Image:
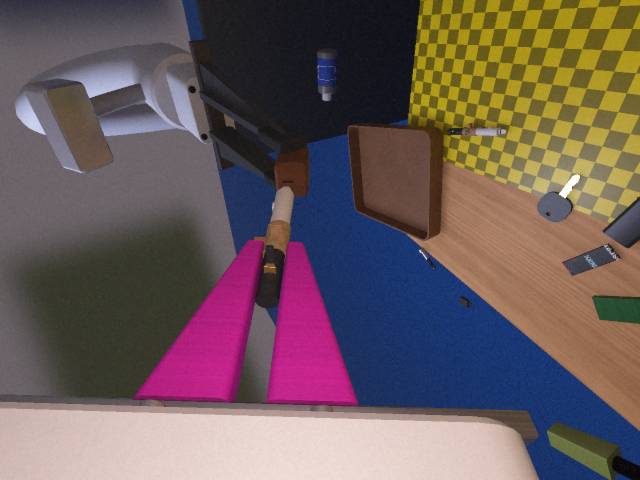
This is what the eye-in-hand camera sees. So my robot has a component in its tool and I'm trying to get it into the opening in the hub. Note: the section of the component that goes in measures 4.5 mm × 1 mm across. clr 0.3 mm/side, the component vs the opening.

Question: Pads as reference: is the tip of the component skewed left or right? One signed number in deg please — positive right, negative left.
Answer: 0
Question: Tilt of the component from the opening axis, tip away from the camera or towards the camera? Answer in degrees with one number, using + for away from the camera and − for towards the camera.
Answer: 0
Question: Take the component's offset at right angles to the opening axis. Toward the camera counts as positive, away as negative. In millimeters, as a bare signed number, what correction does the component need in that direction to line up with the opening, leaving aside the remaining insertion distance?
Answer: -1.5
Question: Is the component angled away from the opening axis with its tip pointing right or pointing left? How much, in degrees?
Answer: 0 degrees
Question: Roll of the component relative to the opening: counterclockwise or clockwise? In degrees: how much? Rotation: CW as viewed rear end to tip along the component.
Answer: Can't tell exactly from this view: probably between 10 degrees clockwise and 20 degrees counterclockwise. I'd look again from closer, or from another side.
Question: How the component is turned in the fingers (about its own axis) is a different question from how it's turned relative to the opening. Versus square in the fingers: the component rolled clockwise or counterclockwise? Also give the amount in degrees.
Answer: Can't tell exactly from this view: probably between 9 degrees clockwise and 22 degrees counterclockwise. A closer look or another angle would help.
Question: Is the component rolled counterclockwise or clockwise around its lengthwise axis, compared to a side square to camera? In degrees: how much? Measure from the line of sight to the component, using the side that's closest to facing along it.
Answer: Hard to tell from this view: probably between 5 degrees counterclockwise and 35 degrees counterclockwise. A closer look or another angle would help.
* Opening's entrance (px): [288, 182]
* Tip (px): [286, 186]
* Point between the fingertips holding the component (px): [275, 248]
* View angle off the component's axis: 32 degrees
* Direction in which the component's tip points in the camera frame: [0.01, -0.65, 0.76]
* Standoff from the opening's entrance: 7.1 mm
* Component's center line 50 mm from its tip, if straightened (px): [274, 259]
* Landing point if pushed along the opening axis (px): [287, 179]
